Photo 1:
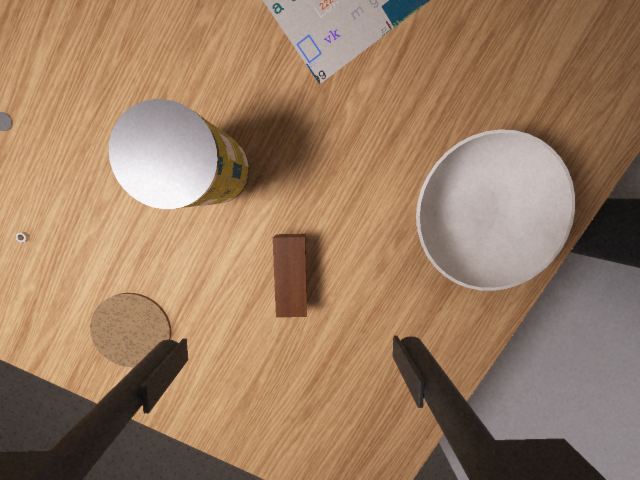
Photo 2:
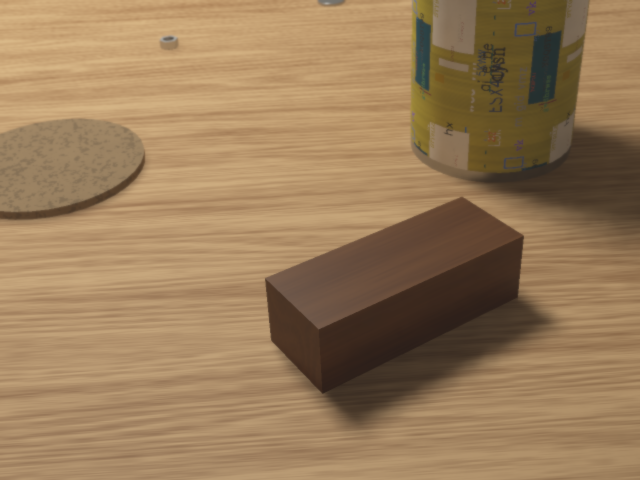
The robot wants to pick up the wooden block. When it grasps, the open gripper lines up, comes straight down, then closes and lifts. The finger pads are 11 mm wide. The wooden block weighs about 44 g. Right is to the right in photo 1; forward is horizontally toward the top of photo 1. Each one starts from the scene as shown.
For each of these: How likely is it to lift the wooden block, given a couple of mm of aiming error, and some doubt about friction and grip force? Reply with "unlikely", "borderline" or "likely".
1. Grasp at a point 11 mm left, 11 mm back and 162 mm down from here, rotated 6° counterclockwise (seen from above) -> unlikely
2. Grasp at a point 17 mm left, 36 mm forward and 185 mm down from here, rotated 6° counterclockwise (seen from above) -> borderline
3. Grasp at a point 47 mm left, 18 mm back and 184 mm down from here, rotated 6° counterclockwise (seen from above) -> unlikely
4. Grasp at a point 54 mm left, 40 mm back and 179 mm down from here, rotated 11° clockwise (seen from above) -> unlikely
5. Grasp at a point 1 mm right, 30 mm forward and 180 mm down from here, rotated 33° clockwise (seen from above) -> unlikely
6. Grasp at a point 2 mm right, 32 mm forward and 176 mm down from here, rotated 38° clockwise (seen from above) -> unlikely
